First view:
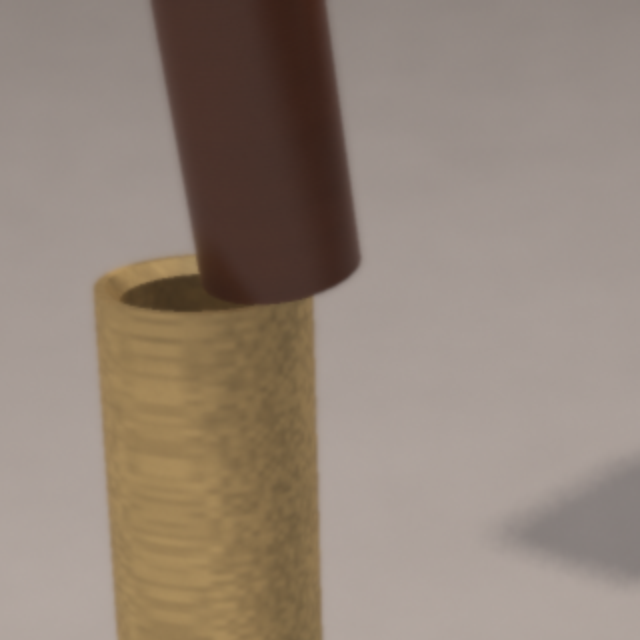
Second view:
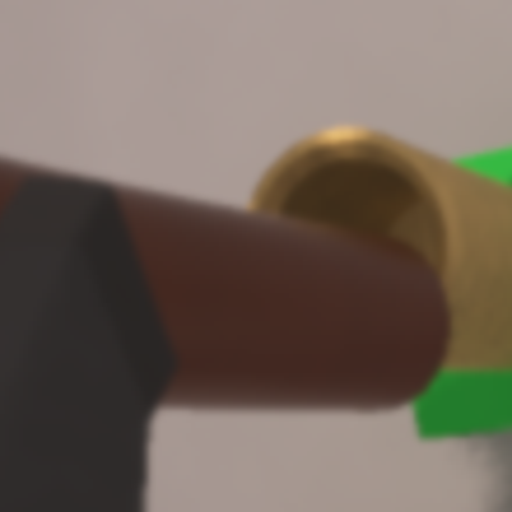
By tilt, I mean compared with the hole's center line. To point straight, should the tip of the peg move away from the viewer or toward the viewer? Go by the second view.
away

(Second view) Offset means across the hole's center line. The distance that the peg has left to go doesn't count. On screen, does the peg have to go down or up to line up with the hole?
Up

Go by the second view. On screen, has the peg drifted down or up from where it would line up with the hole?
Down

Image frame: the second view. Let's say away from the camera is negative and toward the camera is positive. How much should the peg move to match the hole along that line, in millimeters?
-5.4 mm
